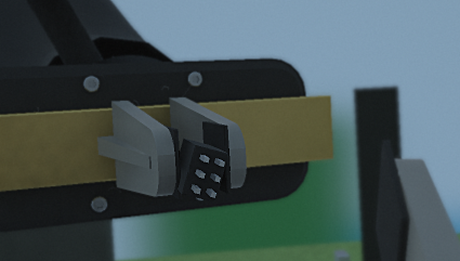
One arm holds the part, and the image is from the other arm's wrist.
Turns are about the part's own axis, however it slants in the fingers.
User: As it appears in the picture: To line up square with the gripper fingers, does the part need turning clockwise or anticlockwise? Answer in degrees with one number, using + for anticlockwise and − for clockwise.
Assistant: +19
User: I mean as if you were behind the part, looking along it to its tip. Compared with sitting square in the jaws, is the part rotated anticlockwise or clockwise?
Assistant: Anticlockwise
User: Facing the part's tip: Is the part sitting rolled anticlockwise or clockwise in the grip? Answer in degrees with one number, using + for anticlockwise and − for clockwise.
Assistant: -19
